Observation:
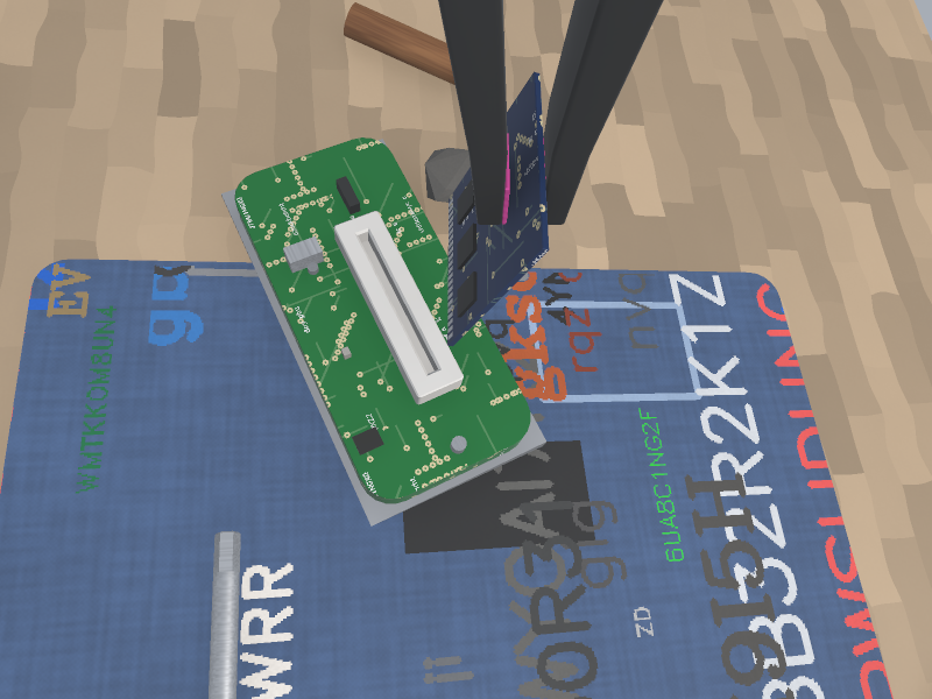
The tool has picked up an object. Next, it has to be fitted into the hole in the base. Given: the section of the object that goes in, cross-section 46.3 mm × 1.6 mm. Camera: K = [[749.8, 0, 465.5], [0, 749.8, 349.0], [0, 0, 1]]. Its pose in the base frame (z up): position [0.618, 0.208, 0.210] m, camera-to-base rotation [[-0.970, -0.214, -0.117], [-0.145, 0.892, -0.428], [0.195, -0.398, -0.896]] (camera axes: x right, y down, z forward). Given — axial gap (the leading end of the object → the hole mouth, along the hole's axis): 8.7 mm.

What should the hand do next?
Tilt the object's back end 15 deg left and 2 deg towards the camera, pivoting on its leading end. Turn it 27 deg counterclockwise, as seen from its back end. Shift the object 14.0 mm left and 7.1 mm towards the camera. Then push it straight in.

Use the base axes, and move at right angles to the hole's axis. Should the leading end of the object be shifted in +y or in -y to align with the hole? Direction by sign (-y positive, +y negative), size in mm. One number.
-7.8

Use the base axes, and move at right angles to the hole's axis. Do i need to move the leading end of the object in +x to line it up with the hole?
yes

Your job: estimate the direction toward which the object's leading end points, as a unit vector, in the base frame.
[0.18, 0.00, -0.98]

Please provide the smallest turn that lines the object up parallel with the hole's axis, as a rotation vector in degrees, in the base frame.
[-3, 15, -1]

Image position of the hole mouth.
(396, 299)

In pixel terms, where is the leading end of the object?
(450, 270)

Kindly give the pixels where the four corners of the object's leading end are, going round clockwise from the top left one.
(448, 200), (453, 202), (452, 345), (447, 344)

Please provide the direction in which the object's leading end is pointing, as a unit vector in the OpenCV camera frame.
[-0.37, 0.35, 0.86]

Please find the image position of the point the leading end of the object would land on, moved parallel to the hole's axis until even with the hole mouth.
(447, 284)
